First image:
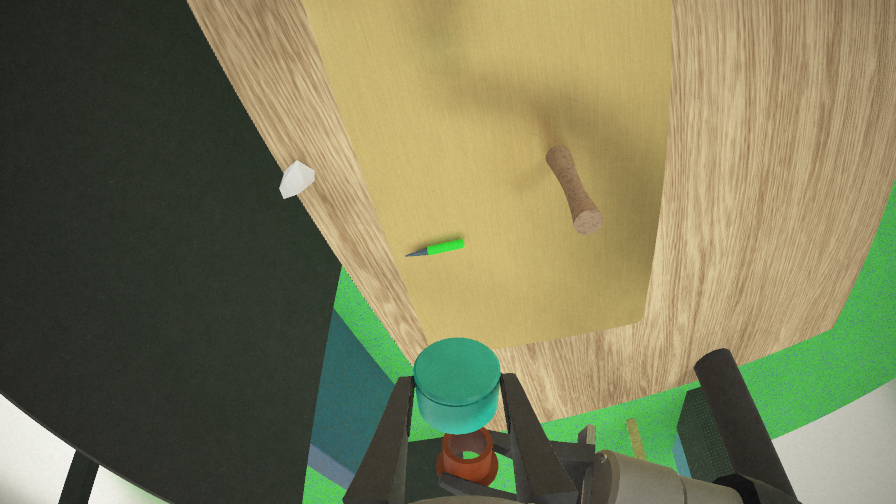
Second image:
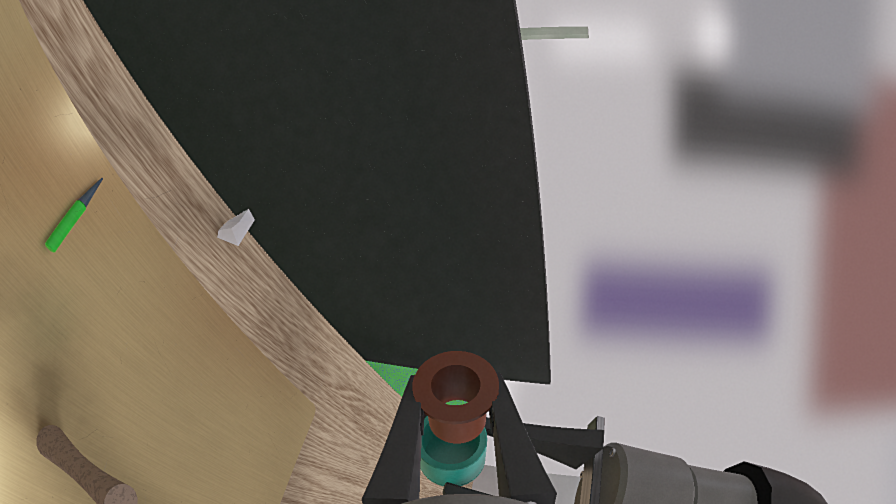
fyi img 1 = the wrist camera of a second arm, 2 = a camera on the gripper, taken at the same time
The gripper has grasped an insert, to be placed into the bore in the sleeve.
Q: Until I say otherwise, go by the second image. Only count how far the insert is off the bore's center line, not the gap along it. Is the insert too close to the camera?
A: Yes.
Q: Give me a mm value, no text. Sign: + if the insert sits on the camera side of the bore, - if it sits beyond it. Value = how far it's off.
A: 5.3
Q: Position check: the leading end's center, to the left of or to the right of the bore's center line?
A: Right
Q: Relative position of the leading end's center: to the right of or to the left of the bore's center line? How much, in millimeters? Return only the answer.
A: 3.4 mm right
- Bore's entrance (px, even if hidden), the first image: (457, 401)
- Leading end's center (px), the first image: (467, 442)
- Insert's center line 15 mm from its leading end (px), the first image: (467, 456)
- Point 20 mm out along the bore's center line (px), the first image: (458, 425)
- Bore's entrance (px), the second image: (450, 437)
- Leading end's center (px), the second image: (457, 418)
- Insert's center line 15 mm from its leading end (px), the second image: (456, 400)
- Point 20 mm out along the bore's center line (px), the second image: (449, 418)
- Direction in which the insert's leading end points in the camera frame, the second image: [0.04, 0.78, 0.62]
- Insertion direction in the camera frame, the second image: [0.03, 0.78, 0.63]
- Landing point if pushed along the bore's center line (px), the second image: (458, 447)
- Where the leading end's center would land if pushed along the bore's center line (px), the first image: (467, 409)
